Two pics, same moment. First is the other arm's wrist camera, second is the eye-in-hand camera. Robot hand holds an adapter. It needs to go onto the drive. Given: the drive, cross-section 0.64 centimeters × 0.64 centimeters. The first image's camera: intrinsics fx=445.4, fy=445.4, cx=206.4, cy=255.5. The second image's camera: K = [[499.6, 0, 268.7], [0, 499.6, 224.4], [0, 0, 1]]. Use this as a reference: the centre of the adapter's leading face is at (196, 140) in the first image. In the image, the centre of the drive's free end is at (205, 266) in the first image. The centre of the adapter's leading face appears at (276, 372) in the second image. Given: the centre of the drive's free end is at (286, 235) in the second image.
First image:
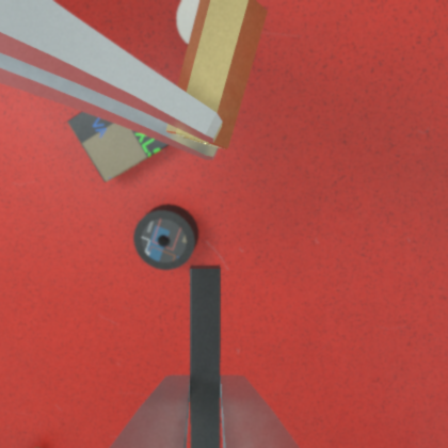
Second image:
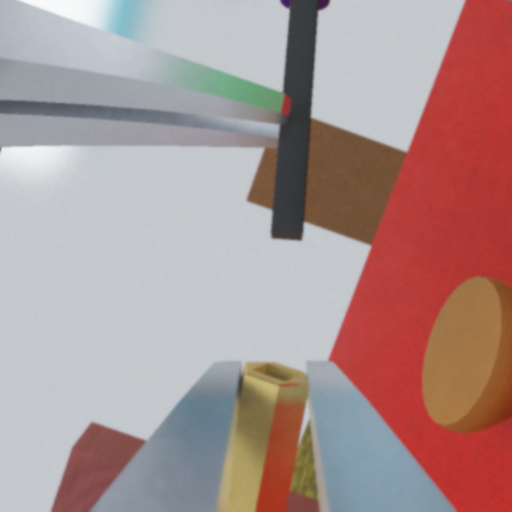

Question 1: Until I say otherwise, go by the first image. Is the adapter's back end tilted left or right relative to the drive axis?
right

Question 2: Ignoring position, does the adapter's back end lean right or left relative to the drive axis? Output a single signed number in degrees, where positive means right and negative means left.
16

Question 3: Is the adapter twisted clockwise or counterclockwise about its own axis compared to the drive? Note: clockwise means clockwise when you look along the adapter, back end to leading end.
counterclockwise

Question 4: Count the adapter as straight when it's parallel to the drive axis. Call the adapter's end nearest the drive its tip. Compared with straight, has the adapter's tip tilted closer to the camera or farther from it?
Farther from the camera.

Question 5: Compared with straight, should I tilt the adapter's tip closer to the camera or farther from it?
Closer to the camera.

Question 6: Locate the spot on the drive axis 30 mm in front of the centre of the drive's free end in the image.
(205, 120)

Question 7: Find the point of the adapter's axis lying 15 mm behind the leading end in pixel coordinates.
(217, 65)

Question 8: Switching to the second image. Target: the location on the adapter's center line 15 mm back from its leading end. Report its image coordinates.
(260, 453)

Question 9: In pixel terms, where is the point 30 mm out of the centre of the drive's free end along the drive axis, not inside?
(274, 395)

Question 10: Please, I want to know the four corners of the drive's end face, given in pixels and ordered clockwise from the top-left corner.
(270, 230), (303, 232), (302, 241), (271, 238)

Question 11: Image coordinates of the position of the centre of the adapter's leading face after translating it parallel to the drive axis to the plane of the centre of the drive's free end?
(286, 233)

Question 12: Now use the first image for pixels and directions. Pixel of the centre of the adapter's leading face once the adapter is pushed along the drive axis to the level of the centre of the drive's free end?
(196, 266)

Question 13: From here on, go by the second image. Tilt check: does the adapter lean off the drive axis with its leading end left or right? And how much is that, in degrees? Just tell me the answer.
6° right
